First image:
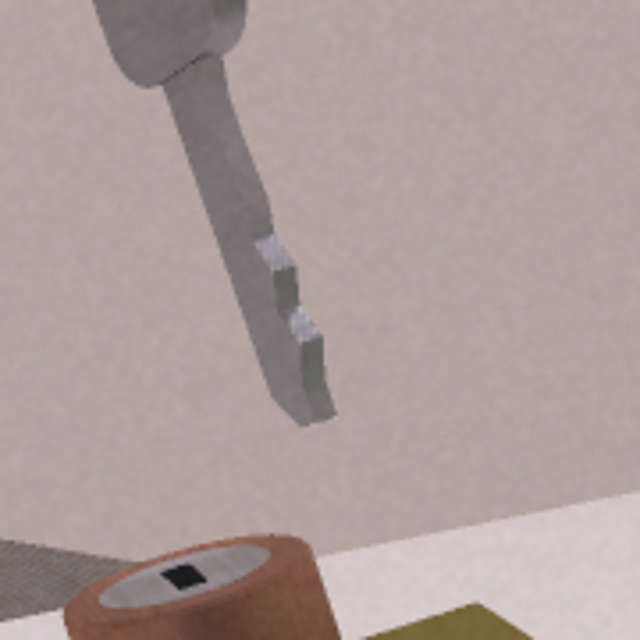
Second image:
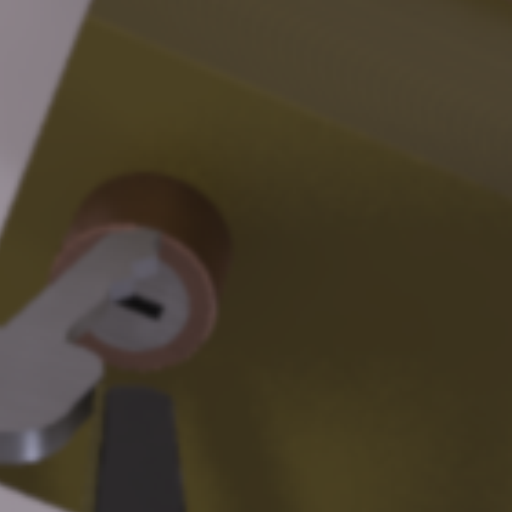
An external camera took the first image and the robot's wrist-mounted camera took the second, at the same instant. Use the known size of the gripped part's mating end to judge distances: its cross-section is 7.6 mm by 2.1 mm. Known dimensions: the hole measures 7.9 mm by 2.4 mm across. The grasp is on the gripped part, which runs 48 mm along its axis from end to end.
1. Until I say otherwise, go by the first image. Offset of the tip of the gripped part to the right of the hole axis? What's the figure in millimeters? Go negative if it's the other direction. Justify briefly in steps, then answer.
Tip at (318, 422), hole at (184, 577)
Gap along the axis ≈ 7.9 mm
Pushed straight in, it lands at (351, 520)
Its miss has a component of 177.4 px right
Scale that way ≈ 13.15 px/mm
Offset = 177.4 / 13.15 = 13.5 mm
Answer: 13.5
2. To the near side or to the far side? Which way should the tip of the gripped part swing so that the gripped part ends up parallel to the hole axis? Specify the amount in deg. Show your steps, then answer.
If it were straight, the gripped part would be seen about 79° from end-on
It's seen about 93° from end-on
Its rear end leans 93 - 79 = 14° to the far side, so its tip points to the near side
Answer: Far side, 14°
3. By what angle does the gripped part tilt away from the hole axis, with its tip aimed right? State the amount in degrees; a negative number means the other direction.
1
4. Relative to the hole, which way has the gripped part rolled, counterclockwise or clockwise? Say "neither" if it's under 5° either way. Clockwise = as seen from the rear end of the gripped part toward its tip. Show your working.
Across its tip, its midline runs from (307, 425) to (330, 419)
Matched to the hole, that would run from (305, 425) to (332, 418)
So it's rolled about 20° counterclockwise
Answer: Counterclockwise
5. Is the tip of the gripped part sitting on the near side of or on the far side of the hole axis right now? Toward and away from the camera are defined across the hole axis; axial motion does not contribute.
Far side
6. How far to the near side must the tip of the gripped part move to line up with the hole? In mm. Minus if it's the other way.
3.0
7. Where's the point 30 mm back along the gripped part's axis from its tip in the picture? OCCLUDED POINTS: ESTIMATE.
(190, 58)
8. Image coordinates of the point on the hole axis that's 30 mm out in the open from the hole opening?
(60, 203)
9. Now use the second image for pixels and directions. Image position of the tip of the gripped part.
(151, 238)
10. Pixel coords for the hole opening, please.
(130, 301)
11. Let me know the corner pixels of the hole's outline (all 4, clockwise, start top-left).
(102, 279), (165, 306), (158, 322), (95, 295)
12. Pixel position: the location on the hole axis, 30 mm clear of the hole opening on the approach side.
(74, 452)
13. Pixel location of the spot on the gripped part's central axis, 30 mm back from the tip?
(30, 353)
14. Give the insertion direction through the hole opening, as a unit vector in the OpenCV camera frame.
[0.15, -0.53, 0.84]
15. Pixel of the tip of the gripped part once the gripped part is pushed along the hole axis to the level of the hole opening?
(164, 203)
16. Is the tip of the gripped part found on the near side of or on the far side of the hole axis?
Near side
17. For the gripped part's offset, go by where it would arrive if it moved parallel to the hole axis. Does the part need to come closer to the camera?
No.
